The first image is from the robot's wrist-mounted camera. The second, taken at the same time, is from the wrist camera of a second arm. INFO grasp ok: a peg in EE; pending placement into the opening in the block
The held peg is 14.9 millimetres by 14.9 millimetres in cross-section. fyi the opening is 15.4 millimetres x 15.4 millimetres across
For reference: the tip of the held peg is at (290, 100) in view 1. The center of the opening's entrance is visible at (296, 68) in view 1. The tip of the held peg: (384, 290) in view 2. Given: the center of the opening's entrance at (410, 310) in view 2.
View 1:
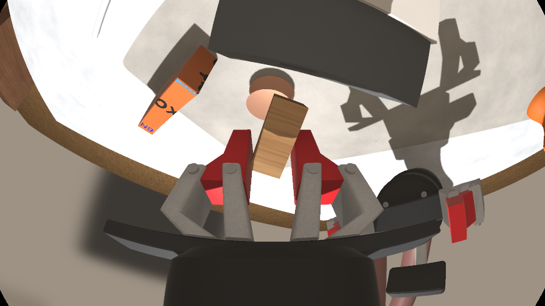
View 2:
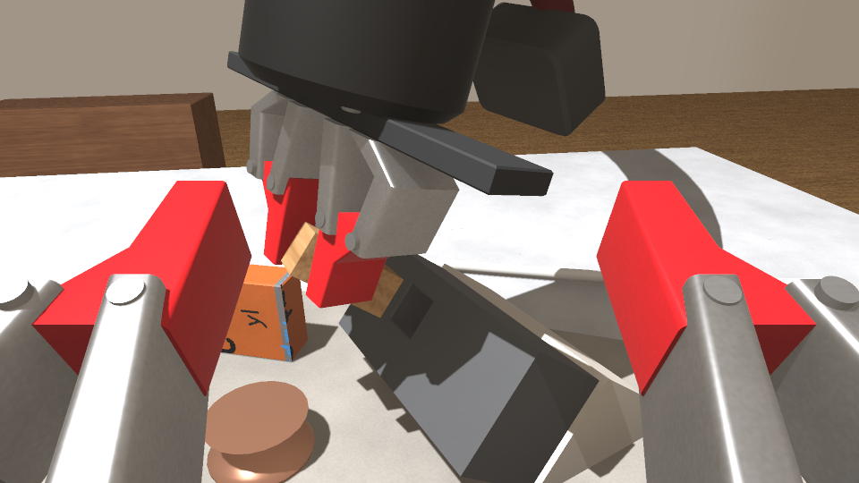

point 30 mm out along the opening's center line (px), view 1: (281, 130)
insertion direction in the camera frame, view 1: [0.21, -0.90, -0.37]
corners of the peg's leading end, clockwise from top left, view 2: (387, 265), (403, 279), (380, 317), (365, 301)
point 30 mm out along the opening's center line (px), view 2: (345, 280)
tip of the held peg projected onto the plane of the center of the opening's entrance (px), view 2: (414, 304)
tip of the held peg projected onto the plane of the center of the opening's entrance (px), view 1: (297, 67)
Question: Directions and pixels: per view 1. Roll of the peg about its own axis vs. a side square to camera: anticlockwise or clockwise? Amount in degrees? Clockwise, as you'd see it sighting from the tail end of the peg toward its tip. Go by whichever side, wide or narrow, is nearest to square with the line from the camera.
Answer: clockwise, 7 deg
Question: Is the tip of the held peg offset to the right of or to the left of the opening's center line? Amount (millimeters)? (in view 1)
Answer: right, 0.4 mm
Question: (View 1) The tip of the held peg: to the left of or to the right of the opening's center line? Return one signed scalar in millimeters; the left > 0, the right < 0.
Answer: -0.4
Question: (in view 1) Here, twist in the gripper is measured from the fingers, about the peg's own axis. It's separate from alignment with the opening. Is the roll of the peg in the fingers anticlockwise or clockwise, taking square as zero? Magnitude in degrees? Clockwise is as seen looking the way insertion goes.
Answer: 0 deg
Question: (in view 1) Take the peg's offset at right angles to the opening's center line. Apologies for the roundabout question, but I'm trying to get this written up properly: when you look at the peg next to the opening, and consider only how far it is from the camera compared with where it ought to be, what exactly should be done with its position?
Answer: Move it farther from the camera
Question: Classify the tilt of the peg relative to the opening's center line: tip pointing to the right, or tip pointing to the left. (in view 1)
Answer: right
